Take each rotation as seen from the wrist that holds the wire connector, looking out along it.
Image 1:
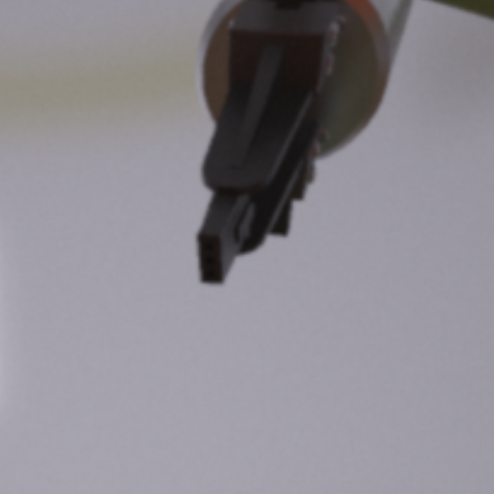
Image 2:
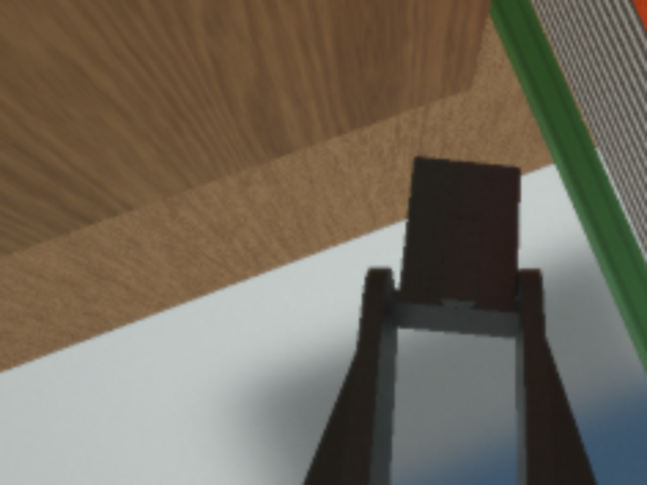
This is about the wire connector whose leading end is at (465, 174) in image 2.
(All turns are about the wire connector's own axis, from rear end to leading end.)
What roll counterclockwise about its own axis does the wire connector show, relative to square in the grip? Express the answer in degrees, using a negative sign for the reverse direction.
-6
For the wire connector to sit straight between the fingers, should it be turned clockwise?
no
